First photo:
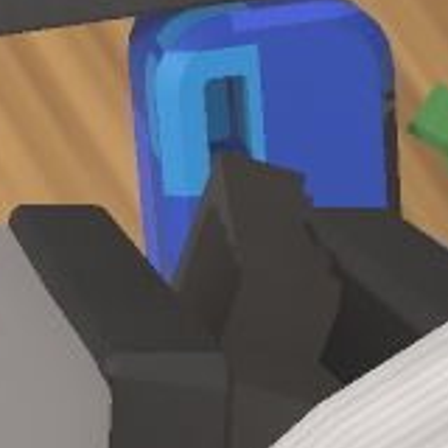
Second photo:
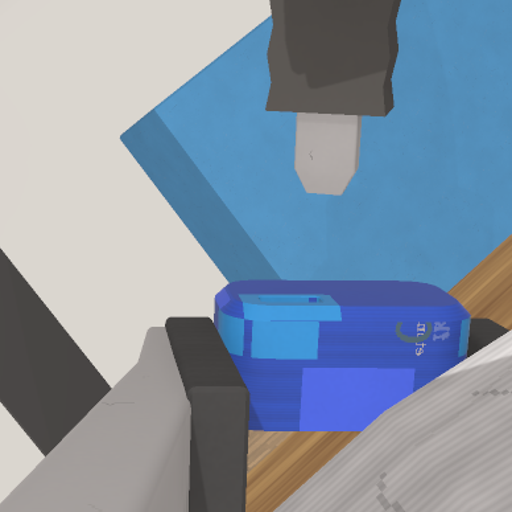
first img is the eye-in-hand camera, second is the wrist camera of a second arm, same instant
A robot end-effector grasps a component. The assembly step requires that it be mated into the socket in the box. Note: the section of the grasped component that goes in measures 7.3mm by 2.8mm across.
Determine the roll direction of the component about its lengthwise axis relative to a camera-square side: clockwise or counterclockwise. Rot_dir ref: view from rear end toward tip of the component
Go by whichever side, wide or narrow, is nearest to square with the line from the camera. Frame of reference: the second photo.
Clockwise
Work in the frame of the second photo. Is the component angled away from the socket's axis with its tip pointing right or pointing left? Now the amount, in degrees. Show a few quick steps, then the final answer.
Tip at (324, 192)
20 mm back along its center line: (334, 21)
If it were straight, that would be at (335, 20)
The difference has a component of 1.1 px left
At about 8.81 px/mm, that's 1.1 / 8.81 = 0.1 mm
Its rear end leans asin(0.1 / 20) = 0° that way
Answer: 0°
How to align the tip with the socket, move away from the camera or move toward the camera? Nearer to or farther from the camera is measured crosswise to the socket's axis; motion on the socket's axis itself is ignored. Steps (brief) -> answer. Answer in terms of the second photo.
The second photo: tip at (324, 192), socket at (290, 298)
The first photo: tip at (222, 214), socket at (229, 125)
Let g be the gap along the axis, d the offset away from the second photo's camera, and s the offset to the right in the second photo
s ≈ 3.5 mm
In the second photo it looks 13.1 mm out along the axis: 0.98 g + 0.21 d = 13.1
In the first photo it looks -4.5 mm across the axis (right is positive): 0.73 d - 0.69 s = -4.5
Solving: g = 14.0 mm, d = -2.9 mm
Answer: Away
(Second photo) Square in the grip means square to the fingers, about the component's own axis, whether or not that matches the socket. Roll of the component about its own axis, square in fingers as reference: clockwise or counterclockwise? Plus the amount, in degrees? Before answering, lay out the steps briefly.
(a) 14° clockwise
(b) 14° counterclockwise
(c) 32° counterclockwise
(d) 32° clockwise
Across its tip, its midline runs from (307, 190) to (342, 193)
Square in the fingers, that would run from (307, 192) to (342, 192)
So it's rolled about 14° clockwise
Answer: a
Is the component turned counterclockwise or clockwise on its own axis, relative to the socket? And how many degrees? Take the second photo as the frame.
Clockwise, 23°
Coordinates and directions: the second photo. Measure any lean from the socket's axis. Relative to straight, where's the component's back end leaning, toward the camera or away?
It's leaning toward the camera.
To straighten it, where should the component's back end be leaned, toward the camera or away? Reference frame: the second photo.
It should be leaned away from the camera.
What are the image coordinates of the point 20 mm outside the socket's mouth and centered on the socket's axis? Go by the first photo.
(283, 193)
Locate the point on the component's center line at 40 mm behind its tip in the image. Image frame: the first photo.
(254, 394)
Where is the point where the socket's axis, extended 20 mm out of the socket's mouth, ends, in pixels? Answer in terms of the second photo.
(299, 140)
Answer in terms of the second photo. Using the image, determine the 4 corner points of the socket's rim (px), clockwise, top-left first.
(257, 295), (318, 296), (324, 302), (261, 301)
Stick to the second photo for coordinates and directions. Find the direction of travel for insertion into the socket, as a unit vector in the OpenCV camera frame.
[-0.01, 0.96, 0.27]
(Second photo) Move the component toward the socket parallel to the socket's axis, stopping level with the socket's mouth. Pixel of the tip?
(318, 305)
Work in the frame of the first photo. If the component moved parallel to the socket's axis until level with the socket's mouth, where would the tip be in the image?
(189, 165)
